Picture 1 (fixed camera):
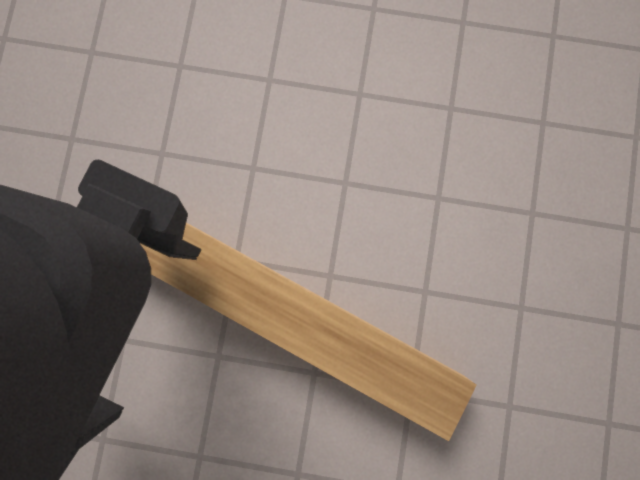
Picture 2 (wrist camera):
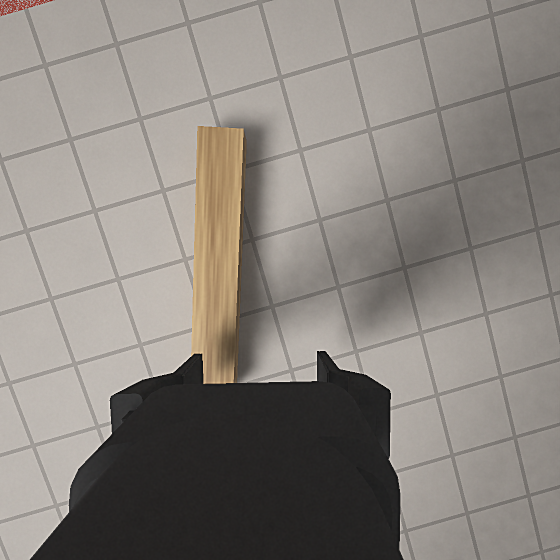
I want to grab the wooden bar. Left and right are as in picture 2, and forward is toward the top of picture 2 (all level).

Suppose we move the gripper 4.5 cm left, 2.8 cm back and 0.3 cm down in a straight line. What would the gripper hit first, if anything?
Nothing
